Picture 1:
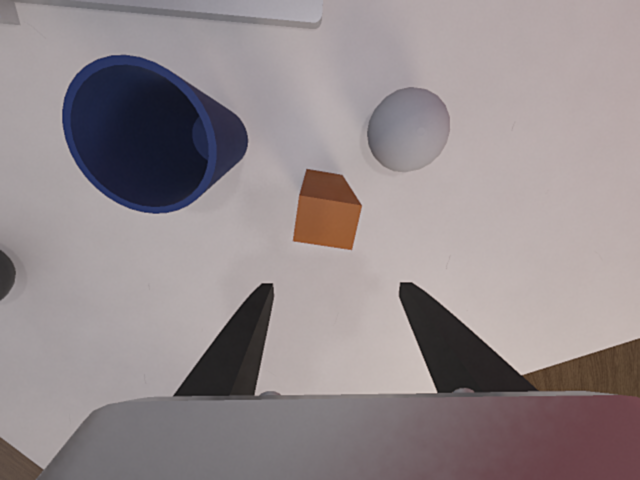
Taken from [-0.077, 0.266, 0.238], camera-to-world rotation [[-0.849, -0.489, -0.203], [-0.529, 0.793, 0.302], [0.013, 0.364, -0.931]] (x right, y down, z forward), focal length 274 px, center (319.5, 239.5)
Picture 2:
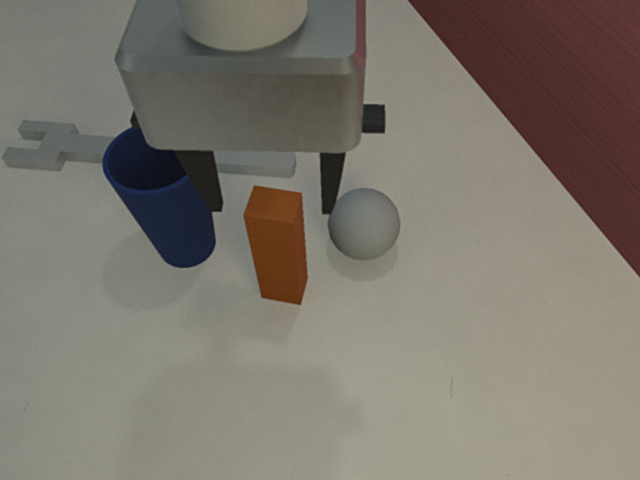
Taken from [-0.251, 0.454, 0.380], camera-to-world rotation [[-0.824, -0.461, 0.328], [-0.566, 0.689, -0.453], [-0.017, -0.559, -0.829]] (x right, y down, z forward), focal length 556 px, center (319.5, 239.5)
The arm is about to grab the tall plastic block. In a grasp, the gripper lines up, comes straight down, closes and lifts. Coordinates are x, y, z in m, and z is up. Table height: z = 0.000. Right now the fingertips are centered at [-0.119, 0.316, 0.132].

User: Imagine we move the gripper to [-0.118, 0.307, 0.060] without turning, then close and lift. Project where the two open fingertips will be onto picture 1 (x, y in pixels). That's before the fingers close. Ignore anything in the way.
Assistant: [294, 223] and [376, 222]

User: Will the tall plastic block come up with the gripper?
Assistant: Yes

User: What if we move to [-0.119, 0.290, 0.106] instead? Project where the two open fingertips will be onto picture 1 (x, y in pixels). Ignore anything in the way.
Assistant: [305, 224] and [416, 224]

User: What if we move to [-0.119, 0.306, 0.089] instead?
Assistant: [292, 237] and [388, 236]
